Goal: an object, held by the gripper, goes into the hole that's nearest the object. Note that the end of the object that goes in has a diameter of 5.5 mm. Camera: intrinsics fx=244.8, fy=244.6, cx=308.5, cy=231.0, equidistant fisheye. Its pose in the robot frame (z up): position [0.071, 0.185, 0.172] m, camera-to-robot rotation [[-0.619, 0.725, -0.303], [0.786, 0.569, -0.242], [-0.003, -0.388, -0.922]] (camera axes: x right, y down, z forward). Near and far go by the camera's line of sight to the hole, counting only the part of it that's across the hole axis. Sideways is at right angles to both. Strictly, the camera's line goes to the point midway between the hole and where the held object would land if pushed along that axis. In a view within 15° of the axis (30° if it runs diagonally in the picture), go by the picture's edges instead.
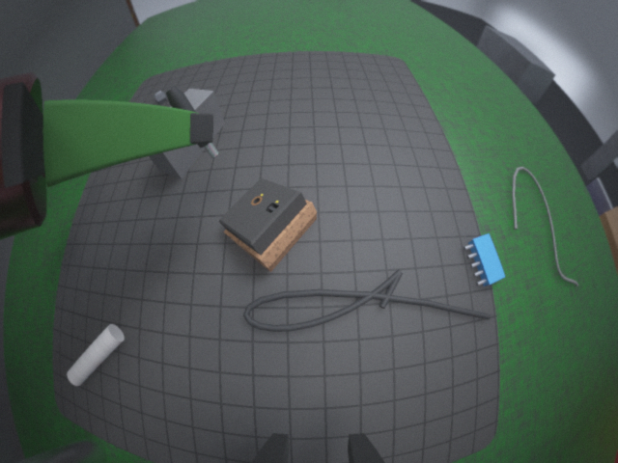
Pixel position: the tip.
[215, 156]
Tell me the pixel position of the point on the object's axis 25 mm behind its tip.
[193, 124]
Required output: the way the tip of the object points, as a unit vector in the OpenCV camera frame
[0.33, 0.59, 0.74]
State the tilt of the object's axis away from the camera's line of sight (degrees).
69°
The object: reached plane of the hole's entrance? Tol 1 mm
No
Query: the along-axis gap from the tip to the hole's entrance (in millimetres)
46.1 mm
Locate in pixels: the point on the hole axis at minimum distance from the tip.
[223, 151]
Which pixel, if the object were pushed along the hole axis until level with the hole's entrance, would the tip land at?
[250, 204]
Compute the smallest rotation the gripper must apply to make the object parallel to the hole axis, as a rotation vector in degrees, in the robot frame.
[0, 0, 0]
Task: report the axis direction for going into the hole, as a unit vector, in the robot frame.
[0.00, 0.41, -0.91]
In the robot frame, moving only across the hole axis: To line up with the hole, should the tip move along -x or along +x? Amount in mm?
-x, 5.0 mm
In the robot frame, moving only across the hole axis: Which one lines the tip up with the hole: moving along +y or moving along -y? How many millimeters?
+y, 2.0 mm
